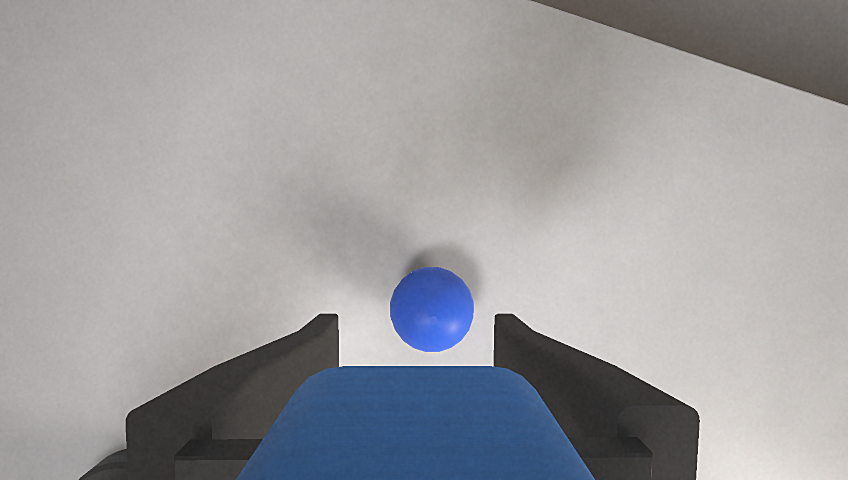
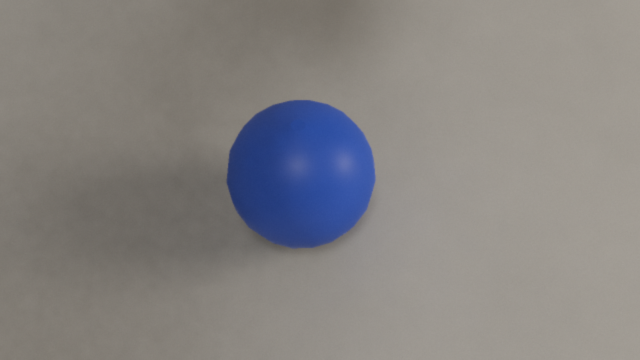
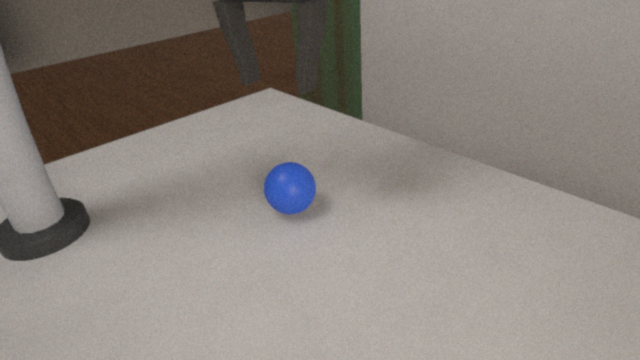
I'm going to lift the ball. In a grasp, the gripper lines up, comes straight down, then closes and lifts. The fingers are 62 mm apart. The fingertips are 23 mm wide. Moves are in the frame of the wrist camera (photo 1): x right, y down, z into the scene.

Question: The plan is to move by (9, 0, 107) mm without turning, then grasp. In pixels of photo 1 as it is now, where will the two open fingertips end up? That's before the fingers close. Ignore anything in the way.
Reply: (386, 300) and (478, 300)

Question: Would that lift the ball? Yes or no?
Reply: Yes

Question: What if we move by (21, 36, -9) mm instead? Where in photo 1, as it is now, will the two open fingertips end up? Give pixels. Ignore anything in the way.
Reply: (389, 445) and (554, 444)

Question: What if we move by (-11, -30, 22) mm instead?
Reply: (325, 262) and (461, 262)

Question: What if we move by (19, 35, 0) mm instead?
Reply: (386, 428) and (541, 427)

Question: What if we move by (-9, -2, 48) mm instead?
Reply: (341, 313) and (459, 313)
